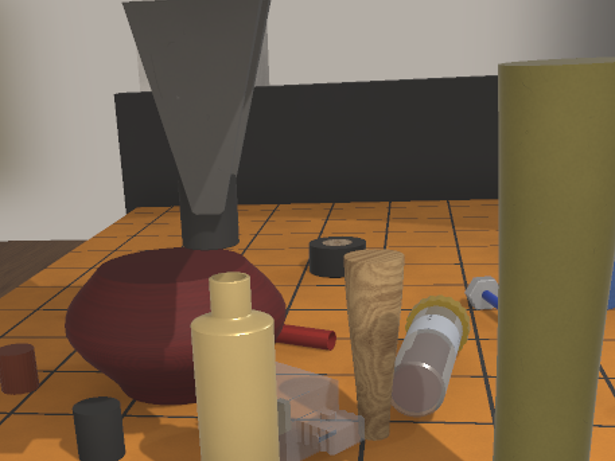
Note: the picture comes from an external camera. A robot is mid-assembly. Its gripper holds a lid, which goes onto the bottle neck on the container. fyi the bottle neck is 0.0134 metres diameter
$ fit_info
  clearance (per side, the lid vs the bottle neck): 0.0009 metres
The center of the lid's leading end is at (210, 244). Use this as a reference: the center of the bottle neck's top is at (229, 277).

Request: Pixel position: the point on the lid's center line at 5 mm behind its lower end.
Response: (210, 228)
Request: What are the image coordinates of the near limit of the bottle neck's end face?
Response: (229, 282)
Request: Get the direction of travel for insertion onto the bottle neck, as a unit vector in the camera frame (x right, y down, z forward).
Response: [0.05, 0.93, 0.36]
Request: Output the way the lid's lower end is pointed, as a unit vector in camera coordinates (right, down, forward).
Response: [0.05, 0.93, 0.36]
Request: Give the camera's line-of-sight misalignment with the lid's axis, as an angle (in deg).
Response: 78°
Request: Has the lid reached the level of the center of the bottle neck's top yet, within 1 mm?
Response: No
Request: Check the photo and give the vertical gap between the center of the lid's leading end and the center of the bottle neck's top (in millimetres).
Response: 11.2 mm
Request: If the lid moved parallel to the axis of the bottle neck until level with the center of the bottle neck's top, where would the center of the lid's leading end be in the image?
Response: (213, 277)
